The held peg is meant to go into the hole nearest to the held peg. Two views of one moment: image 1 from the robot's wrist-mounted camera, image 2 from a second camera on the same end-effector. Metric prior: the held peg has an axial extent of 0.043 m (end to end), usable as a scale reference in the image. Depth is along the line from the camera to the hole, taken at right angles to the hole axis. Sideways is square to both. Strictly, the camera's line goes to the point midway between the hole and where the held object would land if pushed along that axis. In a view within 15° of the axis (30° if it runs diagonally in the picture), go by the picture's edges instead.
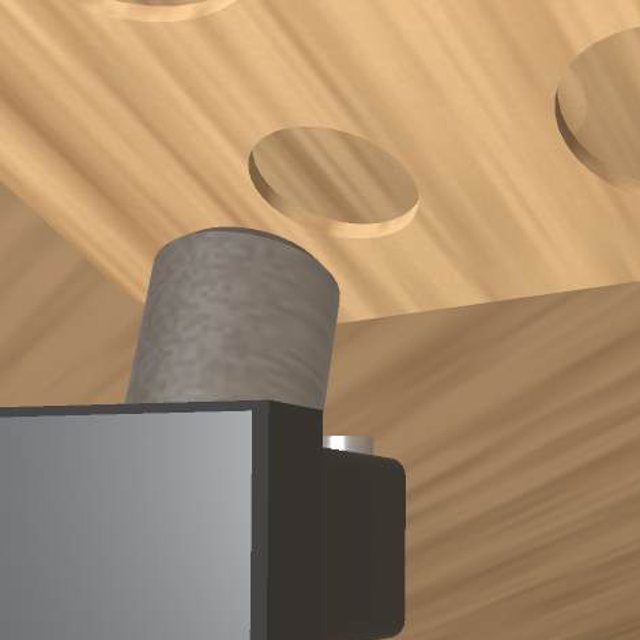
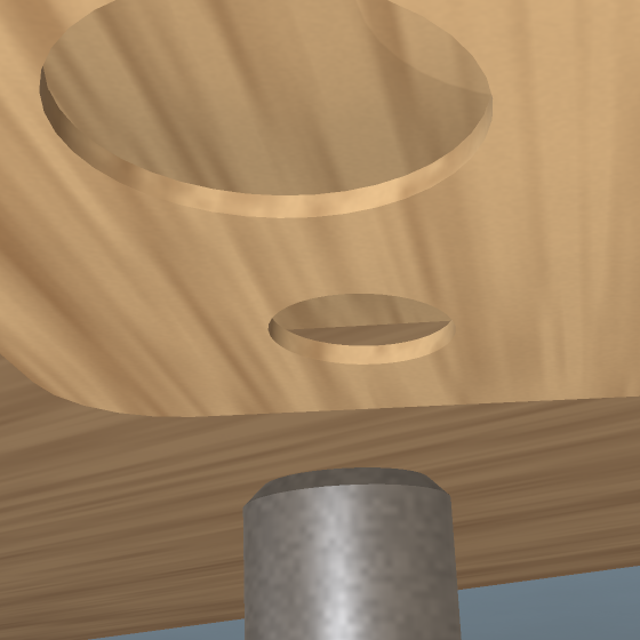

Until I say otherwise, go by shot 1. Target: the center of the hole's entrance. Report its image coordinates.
[334, 185]
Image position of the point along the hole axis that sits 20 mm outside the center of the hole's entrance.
[299, 313]
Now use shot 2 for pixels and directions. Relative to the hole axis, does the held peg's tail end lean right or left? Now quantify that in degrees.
3° right
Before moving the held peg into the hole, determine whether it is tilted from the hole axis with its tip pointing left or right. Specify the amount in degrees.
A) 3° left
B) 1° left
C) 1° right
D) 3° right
A
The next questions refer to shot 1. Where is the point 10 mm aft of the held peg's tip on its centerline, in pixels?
[237, 343]
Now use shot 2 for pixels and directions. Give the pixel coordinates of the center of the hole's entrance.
[362, 331]
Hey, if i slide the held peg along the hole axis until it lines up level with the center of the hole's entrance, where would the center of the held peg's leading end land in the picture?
[349, 294]
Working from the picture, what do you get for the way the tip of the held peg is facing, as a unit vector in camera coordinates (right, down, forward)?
[-0.06, -0.92, 0.38]
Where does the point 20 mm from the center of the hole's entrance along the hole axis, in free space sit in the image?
[360, 500]
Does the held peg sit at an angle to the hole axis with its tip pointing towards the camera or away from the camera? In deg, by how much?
5° towards
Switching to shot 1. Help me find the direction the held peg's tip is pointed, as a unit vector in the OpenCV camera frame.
[0.04, -0.91, 0.41]
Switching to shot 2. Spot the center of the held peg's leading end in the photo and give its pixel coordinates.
[346, 484]
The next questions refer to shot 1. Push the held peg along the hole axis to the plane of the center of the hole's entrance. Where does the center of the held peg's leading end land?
[290, 129]
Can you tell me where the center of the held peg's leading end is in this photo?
[250, 268]
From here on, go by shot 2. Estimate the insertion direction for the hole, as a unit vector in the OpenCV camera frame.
[0.00, -0.89, 0.45]
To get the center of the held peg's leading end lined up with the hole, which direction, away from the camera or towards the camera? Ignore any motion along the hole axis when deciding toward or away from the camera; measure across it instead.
away
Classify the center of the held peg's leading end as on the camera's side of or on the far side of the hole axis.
camera's side
